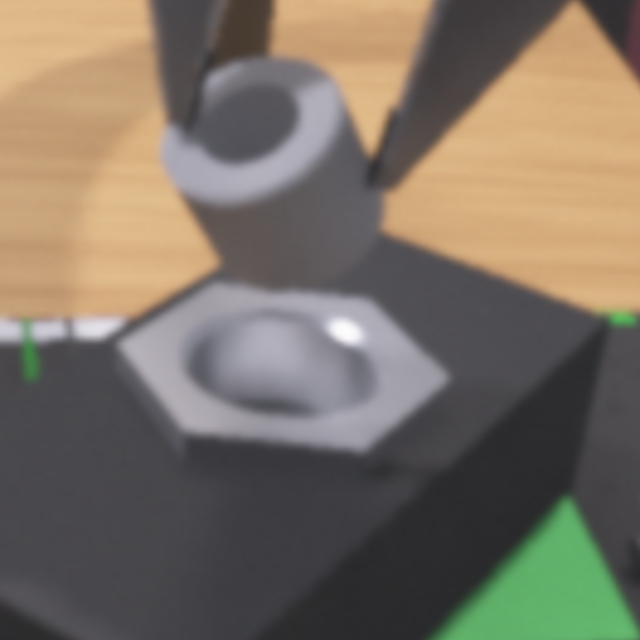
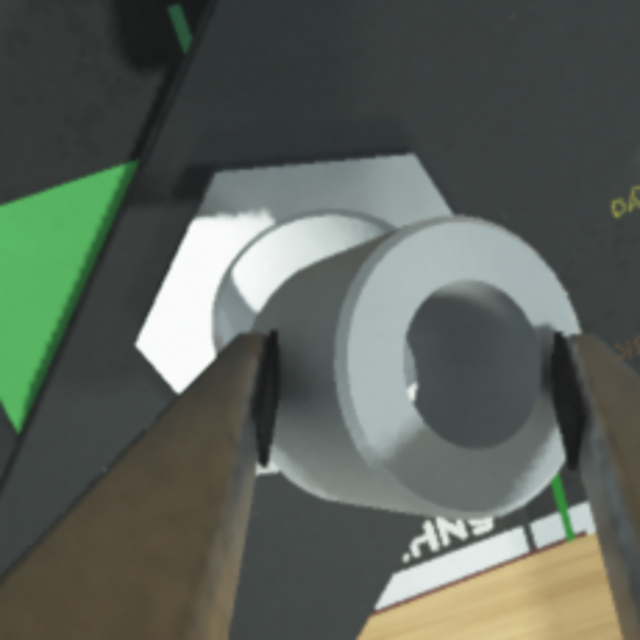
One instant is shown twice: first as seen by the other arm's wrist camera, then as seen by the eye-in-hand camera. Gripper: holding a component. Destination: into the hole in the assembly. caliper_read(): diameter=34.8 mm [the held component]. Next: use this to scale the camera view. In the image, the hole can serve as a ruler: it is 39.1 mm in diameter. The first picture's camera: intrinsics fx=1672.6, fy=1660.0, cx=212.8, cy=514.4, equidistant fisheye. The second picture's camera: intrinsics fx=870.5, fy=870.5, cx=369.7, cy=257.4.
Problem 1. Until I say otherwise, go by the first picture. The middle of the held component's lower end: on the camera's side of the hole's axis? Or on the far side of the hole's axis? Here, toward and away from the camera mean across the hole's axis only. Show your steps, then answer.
The first picture: leading end at (298, 218), hole at (283, 360)
The second picture: leading end at (358, 375), hole at (328, 321)
Let g be the gap along the axis, d the offset away from the first picture's camera, and s the offset to the right in the first picture
s ≈ 0.0 mm
In the first picture it looks 27.4 mm out along the axis: 0.86 g + 0.52 d = 27.4
In the second picture it looks 8.6 mm out along the axis: 0.4 g + 0.89 d - 0.21 s = 8.6
Solving: g = 35.7 mm, d = -6.4 mm
Answer: Camera's side

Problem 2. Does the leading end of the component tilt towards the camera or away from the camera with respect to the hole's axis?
Away

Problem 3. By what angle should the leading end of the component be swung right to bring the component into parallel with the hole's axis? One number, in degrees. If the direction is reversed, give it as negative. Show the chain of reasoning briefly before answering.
Leading end at (298, 218)
20 mm back along its center line: (264, 153)
If it were straight, that would be at (308, 123)
The difference has a component of 39.7 px left
At about 5.48 px/mm, that's 39.7 / 5.48 = 7.2 mm
Its tail end leans asin(7.2 / 20) = 21° that way, so its leading end points right
Answer: -21

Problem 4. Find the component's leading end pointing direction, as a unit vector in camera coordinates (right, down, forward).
[0.34, 0.46, 0.82]

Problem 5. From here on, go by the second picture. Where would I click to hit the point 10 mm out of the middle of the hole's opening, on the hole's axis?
(336, 344)

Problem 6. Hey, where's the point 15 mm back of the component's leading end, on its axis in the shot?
(413, 369)

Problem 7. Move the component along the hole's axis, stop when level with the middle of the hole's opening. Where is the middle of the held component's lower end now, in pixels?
(325, 288)

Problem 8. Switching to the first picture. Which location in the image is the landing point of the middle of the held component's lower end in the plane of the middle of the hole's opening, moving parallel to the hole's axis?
(282, 377)

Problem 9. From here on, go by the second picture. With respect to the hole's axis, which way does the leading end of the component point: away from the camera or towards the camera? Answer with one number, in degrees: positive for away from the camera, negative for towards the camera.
+21

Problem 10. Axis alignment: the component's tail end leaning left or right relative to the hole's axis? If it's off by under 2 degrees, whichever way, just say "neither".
Right

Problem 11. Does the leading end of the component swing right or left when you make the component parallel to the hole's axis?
Right
